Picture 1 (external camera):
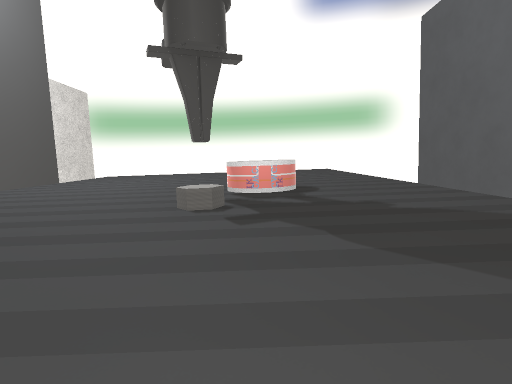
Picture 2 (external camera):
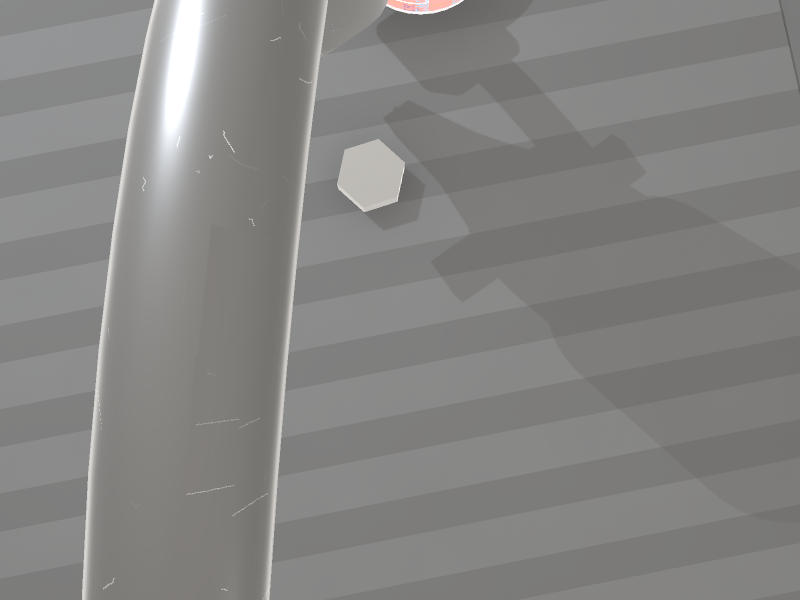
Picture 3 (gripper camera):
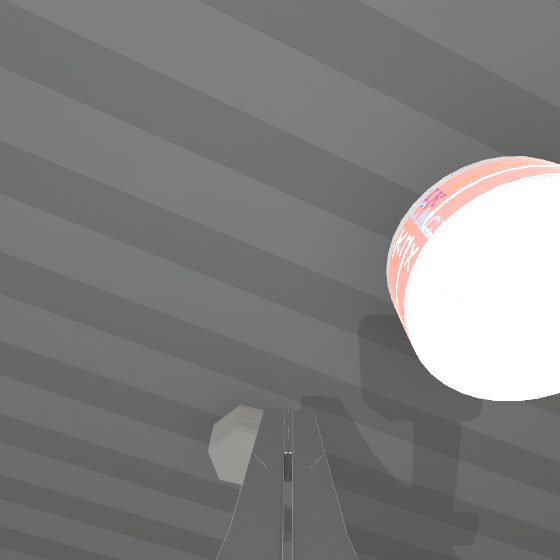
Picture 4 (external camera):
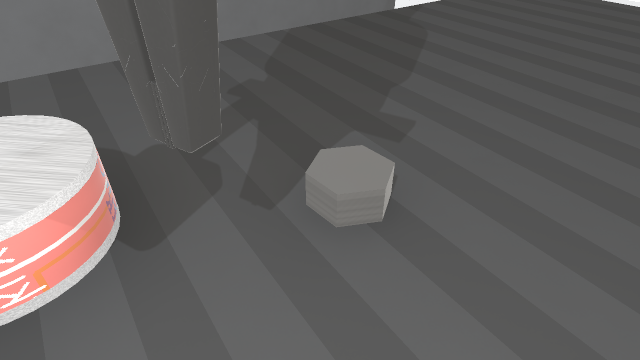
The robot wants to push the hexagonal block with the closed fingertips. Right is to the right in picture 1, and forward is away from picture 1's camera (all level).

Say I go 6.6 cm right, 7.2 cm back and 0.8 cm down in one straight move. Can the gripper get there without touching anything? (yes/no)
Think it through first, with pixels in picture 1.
Path of the gripper's tip: (200, 142) to (267, 145)
Height above the table: 5.7 cm to 4.9 cm
Nothing is in the way.
Answer: yes
